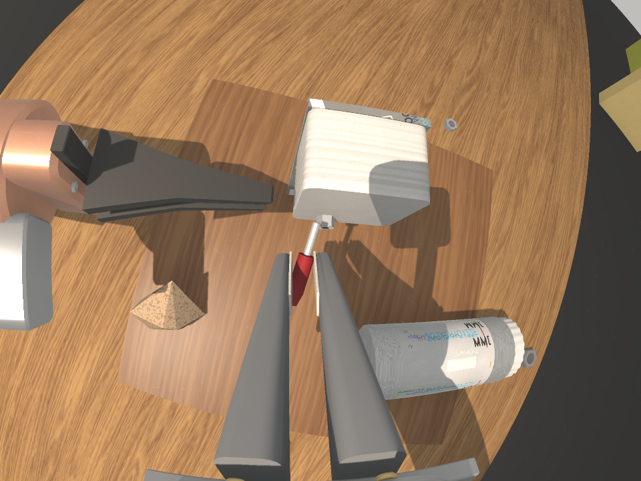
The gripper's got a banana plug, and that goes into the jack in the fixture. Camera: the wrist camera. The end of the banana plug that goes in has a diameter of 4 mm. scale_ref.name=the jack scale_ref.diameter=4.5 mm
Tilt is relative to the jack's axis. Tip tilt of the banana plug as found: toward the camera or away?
As found, the tip is tilted 15° toward the camera.
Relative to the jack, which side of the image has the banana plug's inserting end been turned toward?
Right
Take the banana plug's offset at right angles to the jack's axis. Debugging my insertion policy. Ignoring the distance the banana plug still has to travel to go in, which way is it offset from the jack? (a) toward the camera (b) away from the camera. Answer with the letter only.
a
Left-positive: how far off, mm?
4.6 mm
